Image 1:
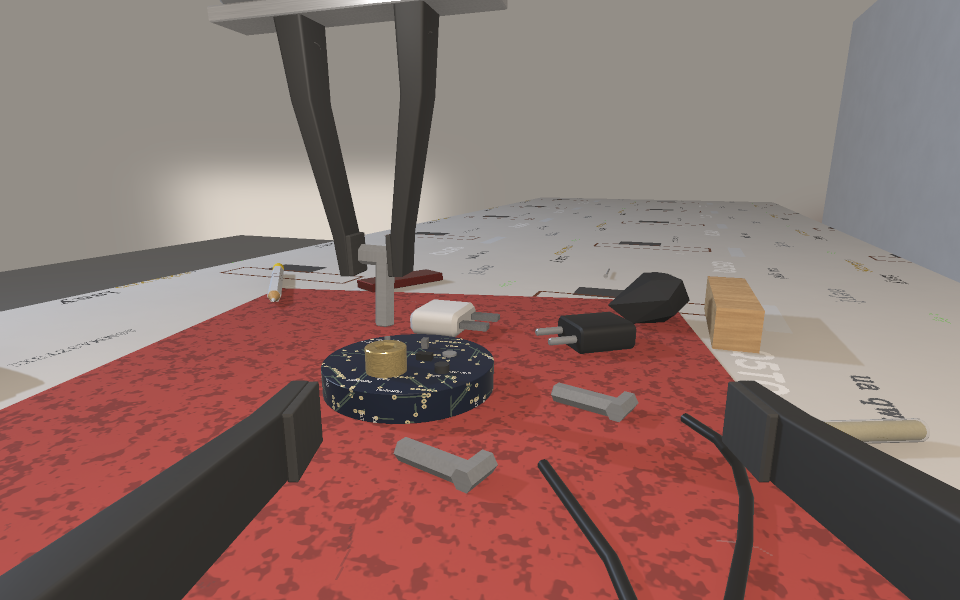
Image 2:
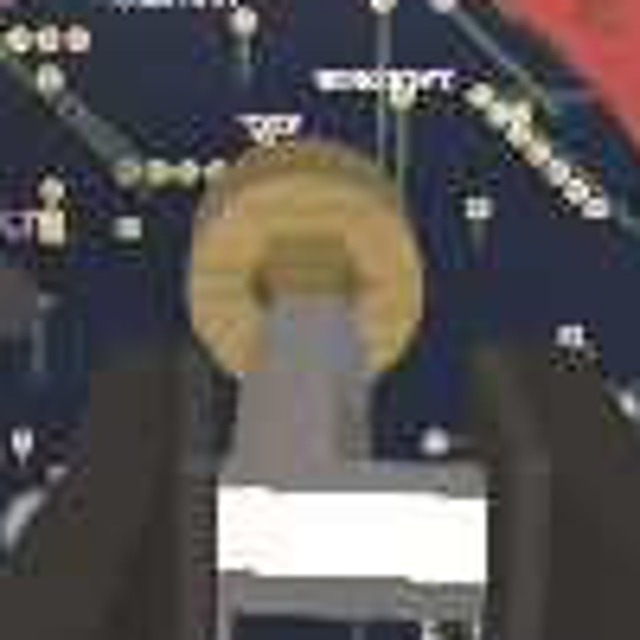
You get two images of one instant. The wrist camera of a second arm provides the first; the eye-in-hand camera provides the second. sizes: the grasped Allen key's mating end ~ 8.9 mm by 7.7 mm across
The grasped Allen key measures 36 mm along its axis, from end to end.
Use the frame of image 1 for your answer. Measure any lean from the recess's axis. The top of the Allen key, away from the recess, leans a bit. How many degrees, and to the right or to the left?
3° to the right

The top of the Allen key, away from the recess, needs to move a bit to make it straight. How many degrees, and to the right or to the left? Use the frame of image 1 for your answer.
3° to the left

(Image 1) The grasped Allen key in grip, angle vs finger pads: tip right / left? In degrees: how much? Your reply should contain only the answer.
5° left

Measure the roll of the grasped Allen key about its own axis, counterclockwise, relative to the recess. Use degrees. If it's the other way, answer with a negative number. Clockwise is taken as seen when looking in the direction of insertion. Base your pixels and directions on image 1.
-1
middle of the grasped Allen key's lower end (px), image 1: (384, 324)
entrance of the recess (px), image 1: (385, 346)
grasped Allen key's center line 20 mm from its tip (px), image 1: (384, 281)
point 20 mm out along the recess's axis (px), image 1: (383, 303)
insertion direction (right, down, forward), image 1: [0.00, 0.97, 0.25]
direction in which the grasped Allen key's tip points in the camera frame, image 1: [-0.05, 0.96, 0.26]
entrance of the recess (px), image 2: (305, 291)
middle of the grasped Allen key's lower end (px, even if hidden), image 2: (308, 339)
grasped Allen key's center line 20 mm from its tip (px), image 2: (300, 454)
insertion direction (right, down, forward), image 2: [0.03, -0.23, 0.97]
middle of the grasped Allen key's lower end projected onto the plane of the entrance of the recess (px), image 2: (305, 291)
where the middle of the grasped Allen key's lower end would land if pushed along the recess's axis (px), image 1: (385, 346)

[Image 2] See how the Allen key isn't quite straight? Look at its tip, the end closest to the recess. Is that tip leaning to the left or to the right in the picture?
Right

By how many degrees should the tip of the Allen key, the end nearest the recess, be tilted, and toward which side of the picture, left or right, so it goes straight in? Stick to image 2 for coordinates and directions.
3° to the left
